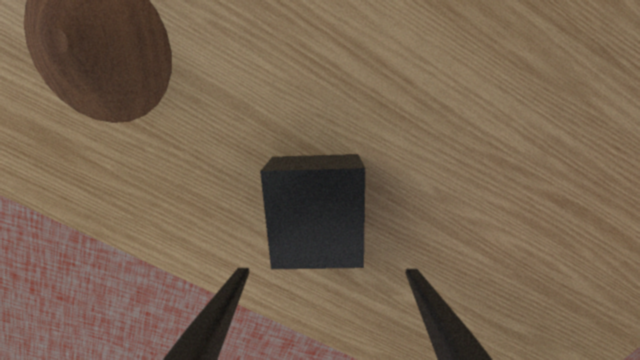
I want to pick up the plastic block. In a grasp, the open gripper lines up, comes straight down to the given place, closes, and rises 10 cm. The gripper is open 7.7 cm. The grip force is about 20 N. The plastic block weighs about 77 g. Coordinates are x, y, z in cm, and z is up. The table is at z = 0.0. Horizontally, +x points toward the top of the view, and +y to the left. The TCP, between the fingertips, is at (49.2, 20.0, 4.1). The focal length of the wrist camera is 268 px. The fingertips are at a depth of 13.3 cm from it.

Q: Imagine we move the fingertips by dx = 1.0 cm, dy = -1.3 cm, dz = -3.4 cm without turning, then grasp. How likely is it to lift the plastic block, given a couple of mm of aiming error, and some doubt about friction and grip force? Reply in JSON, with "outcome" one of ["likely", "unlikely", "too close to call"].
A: {"outcome": "unlikely"}

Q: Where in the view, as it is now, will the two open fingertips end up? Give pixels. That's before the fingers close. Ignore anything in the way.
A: (285, 222) and (413, 222)

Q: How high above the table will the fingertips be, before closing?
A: 0.7 cm

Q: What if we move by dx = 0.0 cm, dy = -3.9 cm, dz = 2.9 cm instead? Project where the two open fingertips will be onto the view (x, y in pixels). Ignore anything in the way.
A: (327, 319) and (528, 321)

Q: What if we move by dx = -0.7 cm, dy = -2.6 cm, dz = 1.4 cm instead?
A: (298, 303) and (471, 305)

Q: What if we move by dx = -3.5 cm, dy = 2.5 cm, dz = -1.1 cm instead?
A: (216, 309) and (349, 311)

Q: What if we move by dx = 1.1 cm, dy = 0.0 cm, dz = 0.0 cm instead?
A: (247, 250) and (407, 251)

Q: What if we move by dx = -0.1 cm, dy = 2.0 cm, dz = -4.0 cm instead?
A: (236, 232) and (356, 232)

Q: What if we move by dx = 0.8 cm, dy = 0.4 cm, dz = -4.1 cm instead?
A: (259, 218) and (381, 218)

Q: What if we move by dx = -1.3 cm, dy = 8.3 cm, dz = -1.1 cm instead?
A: (108, 275) and (245, 276)
